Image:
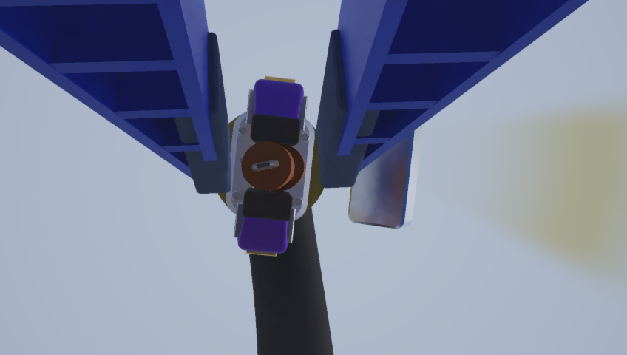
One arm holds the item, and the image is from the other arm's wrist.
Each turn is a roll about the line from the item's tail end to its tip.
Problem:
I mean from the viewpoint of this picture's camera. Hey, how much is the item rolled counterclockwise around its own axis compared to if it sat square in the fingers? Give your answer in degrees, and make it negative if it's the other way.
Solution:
+18
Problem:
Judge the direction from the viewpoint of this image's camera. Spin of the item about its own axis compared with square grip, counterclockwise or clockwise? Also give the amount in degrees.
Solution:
counterclockwise, 18°
